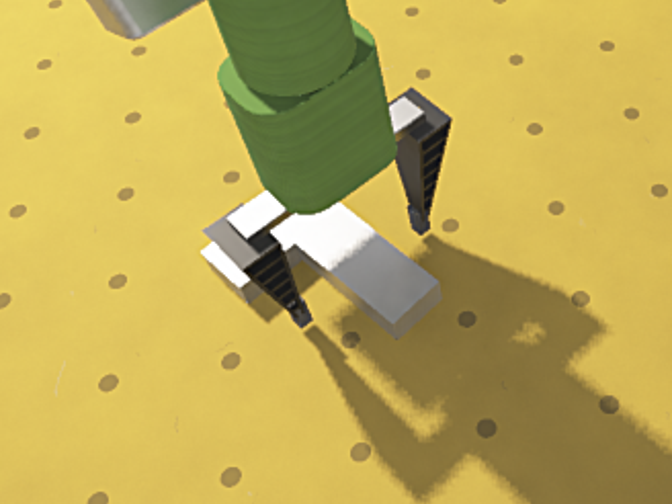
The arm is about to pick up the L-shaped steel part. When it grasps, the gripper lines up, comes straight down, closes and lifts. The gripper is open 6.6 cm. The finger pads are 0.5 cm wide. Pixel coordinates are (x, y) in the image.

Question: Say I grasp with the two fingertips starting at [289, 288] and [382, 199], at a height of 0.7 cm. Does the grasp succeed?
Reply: Yes.
